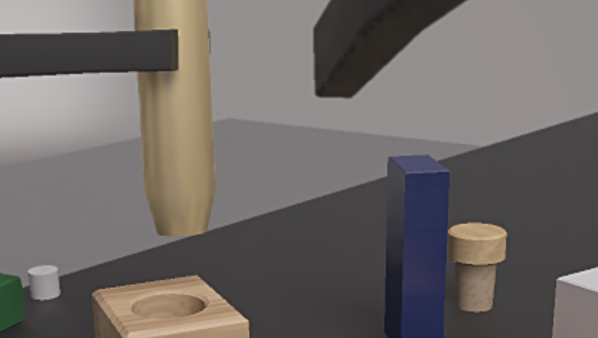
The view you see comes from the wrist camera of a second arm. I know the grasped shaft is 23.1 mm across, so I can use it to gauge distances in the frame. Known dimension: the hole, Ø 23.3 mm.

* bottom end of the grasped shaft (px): [182, 233]
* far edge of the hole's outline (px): [167, 290]
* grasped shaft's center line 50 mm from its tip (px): [173, 76]
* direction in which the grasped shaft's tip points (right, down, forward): [0.06, 0.99, 0.13]
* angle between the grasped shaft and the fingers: 86°
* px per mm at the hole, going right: 3.2
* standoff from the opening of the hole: 17.3 mm
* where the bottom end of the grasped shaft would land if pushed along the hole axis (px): [184, 283]
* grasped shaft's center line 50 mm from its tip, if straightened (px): [174, 77]
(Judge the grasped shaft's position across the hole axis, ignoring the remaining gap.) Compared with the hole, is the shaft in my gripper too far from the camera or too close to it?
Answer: It's too far from the camera.
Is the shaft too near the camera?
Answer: No
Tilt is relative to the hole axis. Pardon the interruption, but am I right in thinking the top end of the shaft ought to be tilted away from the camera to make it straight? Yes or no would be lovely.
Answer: No
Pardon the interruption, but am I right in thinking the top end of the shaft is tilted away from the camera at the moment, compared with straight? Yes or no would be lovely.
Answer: Yes
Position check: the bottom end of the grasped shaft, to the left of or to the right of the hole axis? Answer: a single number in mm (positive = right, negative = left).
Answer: +5.6
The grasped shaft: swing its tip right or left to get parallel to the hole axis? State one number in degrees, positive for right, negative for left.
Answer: 0
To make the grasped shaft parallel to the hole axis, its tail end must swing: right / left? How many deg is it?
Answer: 0°
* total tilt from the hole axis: 10°
